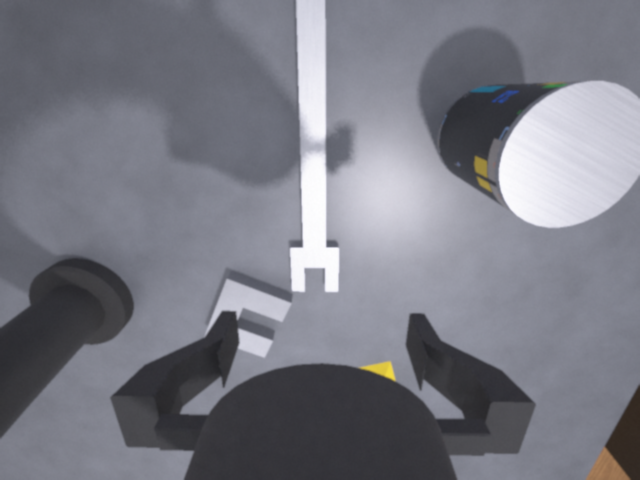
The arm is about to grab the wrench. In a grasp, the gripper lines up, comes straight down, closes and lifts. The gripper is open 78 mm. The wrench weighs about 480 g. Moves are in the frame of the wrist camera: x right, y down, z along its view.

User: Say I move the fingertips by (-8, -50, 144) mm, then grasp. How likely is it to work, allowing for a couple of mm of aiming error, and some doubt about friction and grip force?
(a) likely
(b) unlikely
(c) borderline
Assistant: c
